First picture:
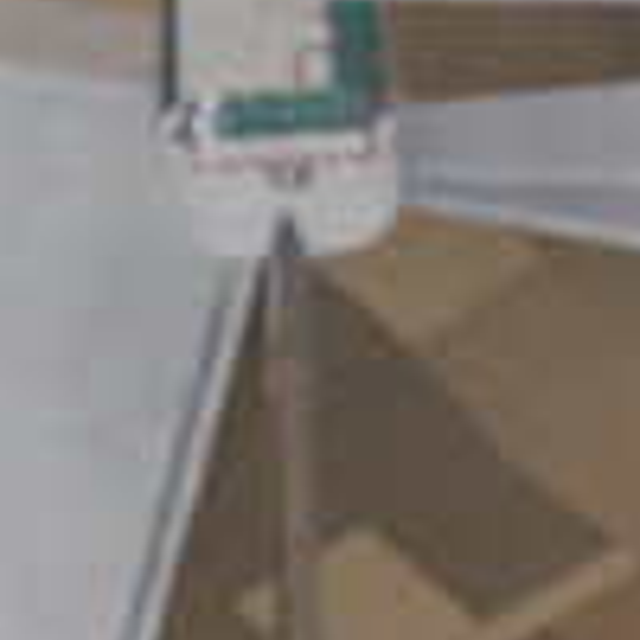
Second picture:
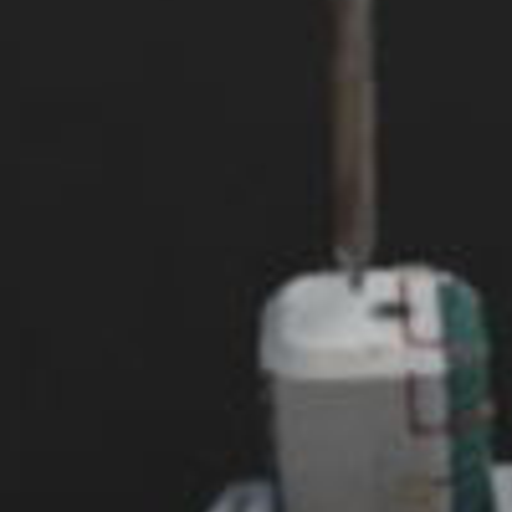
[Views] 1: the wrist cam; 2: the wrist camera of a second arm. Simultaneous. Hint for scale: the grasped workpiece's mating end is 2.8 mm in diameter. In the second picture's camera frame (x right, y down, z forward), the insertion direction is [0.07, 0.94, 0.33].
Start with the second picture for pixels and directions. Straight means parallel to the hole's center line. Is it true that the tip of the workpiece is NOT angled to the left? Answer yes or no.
no
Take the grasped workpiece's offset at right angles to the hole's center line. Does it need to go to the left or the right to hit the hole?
right
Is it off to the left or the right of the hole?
left
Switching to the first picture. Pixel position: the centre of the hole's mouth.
(289,173)
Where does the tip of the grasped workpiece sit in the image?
(285,209)
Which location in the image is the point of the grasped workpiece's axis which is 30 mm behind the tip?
(294,505)
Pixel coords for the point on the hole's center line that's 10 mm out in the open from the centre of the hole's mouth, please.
(293,268)
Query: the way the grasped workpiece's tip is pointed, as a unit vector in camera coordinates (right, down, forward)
[0.00, -0.69, 0.72]
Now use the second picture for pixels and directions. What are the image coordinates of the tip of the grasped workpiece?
(356,295)
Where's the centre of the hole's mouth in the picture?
(389,311)
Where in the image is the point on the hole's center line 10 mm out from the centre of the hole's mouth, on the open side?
(382,177)
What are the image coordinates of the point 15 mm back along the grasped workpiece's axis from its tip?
(351,91)
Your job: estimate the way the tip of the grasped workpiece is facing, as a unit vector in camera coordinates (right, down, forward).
[0.03, 0.95, 0.32]
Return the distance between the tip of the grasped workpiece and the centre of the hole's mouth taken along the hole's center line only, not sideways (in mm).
1.2 mm
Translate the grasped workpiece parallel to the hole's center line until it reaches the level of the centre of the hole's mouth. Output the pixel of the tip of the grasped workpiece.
(357,310)
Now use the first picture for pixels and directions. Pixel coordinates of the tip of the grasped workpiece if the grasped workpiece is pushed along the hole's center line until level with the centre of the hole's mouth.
(285,198)
